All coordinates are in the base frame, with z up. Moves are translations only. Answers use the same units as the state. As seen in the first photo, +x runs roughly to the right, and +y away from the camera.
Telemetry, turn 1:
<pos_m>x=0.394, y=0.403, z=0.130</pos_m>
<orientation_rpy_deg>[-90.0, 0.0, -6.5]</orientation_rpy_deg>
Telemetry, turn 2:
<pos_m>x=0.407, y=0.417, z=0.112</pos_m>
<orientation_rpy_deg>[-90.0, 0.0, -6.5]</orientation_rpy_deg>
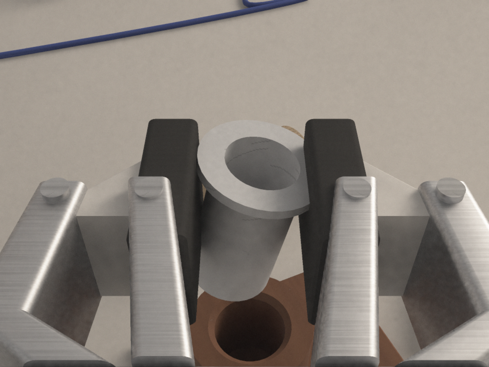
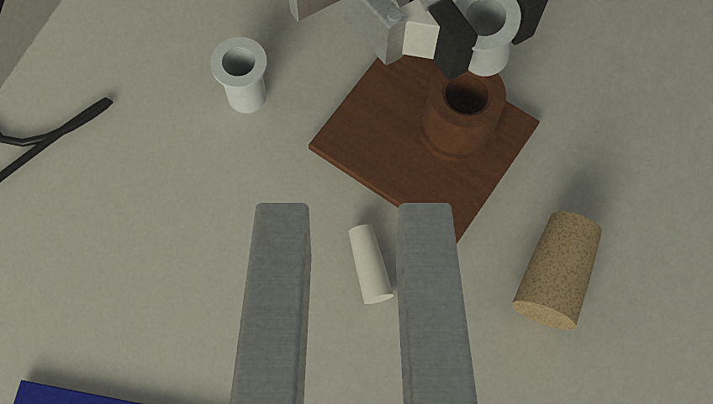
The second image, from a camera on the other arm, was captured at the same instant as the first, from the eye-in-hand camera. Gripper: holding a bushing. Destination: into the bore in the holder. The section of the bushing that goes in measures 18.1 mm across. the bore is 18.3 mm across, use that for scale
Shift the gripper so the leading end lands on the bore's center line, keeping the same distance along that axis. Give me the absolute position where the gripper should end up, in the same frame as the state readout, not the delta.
x=0.412, y=0.417, z=0.112
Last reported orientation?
[-90.0, 0.0, -6.5]
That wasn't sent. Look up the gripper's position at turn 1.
x=0.394, y=0.403, z=0.130
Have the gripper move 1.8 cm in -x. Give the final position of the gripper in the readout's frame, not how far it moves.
x=0.389, y=0.417, z=0.112
